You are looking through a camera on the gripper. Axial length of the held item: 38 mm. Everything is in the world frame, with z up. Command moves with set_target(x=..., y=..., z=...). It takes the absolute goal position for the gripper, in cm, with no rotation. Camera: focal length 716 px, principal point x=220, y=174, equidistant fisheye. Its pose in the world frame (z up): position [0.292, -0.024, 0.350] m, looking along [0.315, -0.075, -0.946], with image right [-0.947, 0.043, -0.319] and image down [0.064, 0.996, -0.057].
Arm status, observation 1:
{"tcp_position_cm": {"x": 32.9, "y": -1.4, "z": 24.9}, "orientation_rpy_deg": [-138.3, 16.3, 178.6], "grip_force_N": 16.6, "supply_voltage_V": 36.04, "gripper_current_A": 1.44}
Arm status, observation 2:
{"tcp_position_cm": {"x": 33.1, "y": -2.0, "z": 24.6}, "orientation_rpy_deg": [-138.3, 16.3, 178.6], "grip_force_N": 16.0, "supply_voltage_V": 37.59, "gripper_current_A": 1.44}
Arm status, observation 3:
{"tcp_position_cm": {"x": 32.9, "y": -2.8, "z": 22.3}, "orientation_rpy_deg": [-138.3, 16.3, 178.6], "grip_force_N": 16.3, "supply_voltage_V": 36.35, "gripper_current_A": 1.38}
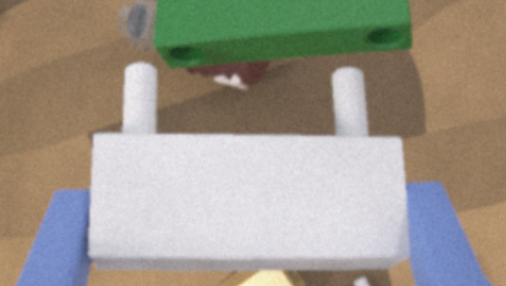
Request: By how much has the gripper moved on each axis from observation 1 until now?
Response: {"x": 0.0, "y": -1.4, "z": -2.6}
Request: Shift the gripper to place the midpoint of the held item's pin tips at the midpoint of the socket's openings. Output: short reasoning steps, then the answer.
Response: Now at {"x": 32.9, "y": -2.8, "z": 22.3}
Move by {"x": -0.7, "y": -0.5, "z": -0.4}
x: 32.9 - 0.7 = 32.2
y: -2.8 - 0.5 = -3.3
z: 22.3 - 0.4 = 21.9
Answer: set_target(x=32.2, y=-3.3, z=21.9)
